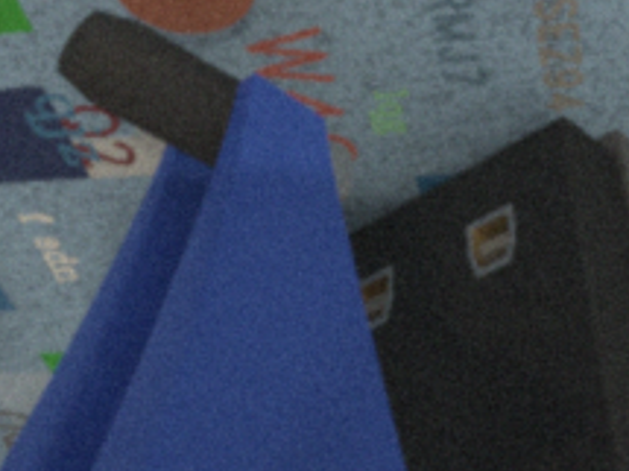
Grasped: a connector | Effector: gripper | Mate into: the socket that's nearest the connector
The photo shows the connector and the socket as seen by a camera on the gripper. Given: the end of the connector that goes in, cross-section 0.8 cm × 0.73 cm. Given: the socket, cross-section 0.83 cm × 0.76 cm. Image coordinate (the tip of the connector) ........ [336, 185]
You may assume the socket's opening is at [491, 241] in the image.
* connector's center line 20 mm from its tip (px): [236, 129]
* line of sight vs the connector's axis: 55°
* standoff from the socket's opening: 31.7 mm
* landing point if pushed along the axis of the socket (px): [475, 274]
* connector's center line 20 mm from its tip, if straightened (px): [238, 122]
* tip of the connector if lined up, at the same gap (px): [354, 151]
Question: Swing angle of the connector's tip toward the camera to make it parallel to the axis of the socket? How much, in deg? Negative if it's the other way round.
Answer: 2
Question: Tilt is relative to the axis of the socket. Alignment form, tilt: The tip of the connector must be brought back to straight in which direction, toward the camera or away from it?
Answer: The tip must be brought back 2° toward the camera.
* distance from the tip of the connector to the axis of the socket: 5.7 mm
